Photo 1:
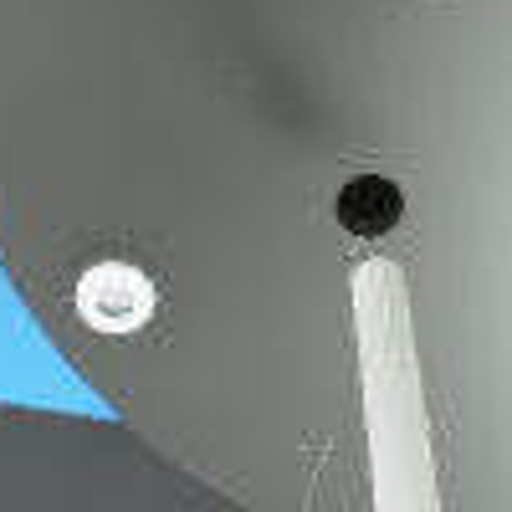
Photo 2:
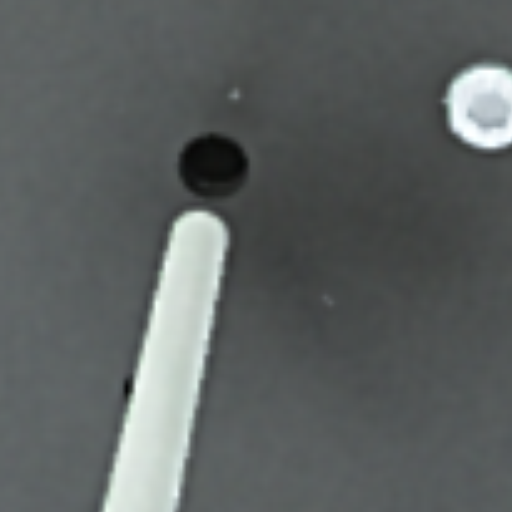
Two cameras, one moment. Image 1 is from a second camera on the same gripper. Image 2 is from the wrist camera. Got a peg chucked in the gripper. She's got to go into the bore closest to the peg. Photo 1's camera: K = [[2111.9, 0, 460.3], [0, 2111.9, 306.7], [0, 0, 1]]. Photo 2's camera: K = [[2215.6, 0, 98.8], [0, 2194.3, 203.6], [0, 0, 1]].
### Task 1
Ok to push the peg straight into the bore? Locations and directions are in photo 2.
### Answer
Yes. It's lined up and straight, so slide it straight in.
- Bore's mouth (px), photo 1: (369, 206)
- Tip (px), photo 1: (378, 281)
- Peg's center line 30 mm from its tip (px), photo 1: (404, 484)
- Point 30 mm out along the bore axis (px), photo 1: (392, 381)
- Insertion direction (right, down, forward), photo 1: [-0.09, -0.47, 0.88]
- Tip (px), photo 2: (199, 236)
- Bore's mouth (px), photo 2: (213, 167)
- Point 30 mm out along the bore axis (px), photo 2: (177, 330)
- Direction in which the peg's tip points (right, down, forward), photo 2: [0.13, -0.41, 0.90]
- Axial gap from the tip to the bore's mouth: 14.0 mm
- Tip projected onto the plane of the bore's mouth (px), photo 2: (214, 166)
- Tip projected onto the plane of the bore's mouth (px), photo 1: (368, 206)
